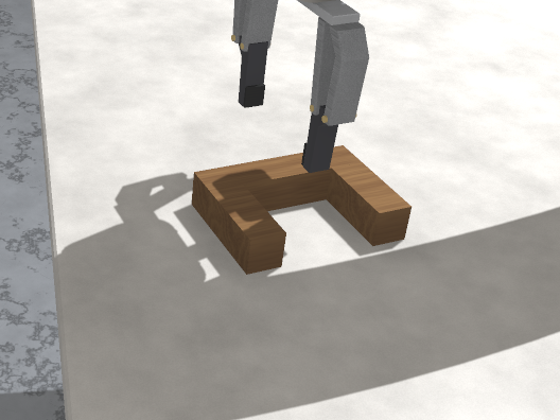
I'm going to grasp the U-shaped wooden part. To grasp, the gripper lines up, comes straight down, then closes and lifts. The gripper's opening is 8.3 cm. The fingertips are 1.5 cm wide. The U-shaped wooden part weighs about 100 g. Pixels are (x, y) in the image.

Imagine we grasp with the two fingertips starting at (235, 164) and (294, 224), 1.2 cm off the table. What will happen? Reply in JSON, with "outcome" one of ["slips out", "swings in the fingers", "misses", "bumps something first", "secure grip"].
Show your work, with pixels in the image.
Way in: clear.
The fingers overlap it by 1.5 cm from their tips.
Width at the pads: 2.5 cm
Once gripped, the pads press on it head-on.
Weight: about 100 g
Center of mass: (291, 198), 2.6 cm horizontally from the middle of where it's gripped
The pads can hold that.
Answer: {"outcome": "secure grip"}
